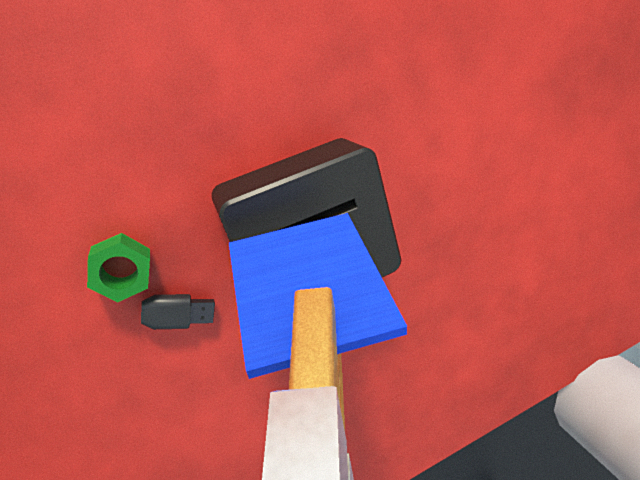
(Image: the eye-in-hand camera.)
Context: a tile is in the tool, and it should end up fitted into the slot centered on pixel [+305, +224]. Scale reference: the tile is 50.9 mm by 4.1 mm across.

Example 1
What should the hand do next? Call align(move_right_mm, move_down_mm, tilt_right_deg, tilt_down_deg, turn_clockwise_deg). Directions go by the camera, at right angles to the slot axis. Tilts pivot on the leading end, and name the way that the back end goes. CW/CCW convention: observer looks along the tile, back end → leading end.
align(11.3, 2.6, 5, -14, -5)

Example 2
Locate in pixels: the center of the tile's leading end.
(289,231)

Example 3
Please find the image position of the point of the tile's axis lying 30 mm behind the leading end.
(304,276)

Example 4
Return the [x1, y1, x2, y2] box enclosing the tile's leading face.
[228, 212, 348, 250]

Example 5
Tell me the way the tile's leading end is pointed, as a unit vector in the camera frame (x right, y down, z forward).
[-0.23, -0.57, 0.79]

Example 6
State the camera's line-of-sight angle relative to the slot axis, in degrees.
25°

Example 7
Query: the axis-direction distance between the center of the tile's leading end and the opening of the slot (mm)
14.0 mm

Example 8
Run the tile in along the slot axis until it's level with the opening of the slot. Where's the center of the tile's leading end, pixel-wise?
(281,221)
